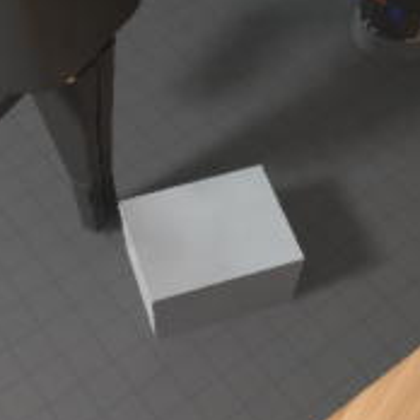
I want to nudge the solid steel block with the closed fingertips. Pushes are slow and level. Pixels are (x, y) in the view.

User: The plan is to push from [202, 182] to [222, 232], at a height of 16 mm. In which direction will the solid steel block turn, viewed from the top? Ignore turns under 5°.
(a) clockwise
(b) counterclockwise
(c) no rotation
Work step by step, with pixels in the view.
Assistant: In the view, it goes mostly down.
The center of mass is at [208, 253]. Projected to the push's height, it's at [208, 259].
The push's line passes right of the center of mass.
Pushing down, right of the center of mass, turns it clockwise.
Answer: a
